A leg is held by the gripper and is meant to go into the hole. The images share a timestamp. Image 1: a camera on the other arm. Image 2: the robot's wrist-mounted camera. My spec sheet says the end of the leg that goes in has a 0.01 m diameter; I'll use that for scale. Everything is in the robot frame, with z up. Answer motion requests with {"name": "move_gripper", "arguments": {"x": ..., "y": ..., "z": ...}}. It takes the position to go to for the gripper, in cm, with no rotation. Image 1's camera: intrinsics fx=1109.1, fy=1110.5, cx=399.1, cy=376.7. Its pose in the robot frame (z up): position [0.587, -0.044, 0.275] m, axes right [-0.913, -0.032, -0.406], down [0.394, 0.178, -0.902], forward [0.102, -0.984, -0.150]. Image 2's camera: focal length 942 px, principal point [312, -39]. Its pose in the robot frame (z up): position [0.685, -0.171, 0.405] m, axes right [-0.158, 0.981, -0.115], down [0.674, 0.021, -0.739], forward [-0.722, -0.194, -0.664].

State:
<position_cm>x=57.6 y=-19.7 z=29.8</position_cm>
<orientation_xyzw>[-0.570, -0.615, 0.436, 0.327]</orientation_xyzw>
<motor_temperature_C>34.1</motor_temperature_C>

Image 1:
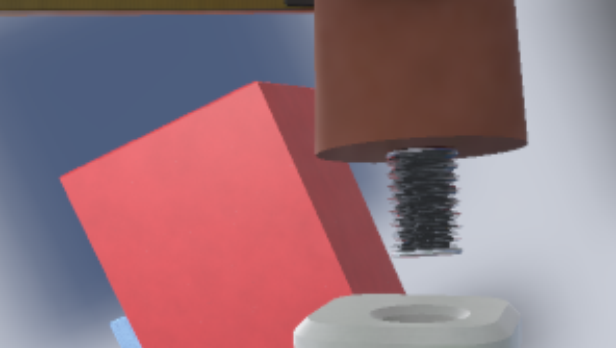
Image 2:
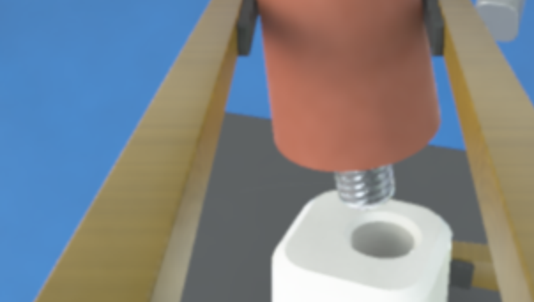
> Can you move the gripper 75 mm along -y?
{"name": "move_gripper", "arguments": {"x": 57.6, "y": -27.2, "z": 29.8}}

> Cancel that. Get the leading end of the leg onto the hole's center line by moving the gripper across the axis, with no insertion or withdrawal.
{"name": "move_gripper", "arguments": {"x": 57.7, "y": -19.4, "z": 29.8}}
